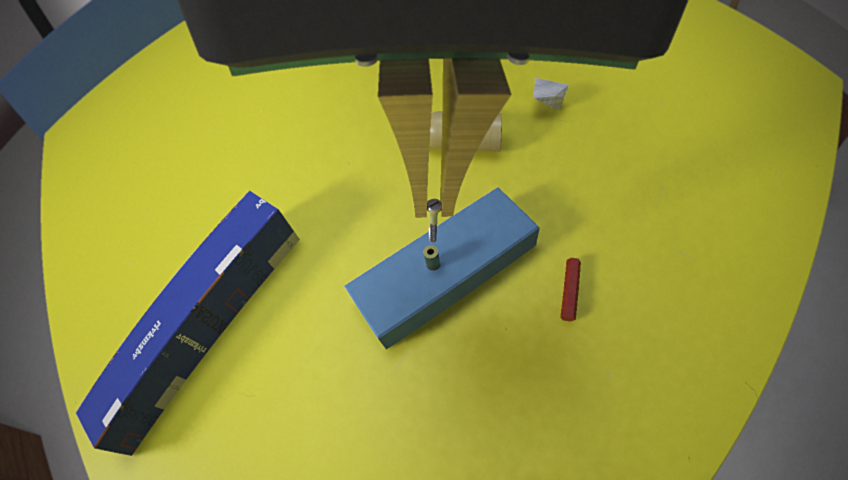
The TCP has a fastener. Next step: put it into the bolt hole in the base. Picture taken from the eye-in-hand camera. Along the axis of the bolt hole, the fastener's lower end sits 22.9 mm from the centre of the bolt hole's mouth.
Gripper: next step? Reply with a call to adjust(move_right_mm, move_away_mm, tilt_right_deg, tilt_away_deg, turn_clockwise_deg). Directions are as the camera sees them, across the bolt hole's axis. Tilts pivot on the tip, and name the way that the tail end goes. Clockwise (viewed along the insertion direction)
adjust(-2.1, 8.1, -7, 1, 0)
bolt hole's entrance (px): [430, 251]
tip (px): [432, 240]
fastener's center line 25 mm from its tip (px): [434, 204]
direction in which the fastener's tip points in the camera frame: [0.00, 0.51, 0.86]
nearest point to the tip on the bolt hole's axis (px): [424, 225]
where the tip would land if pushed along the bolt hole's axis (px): [438, 265]
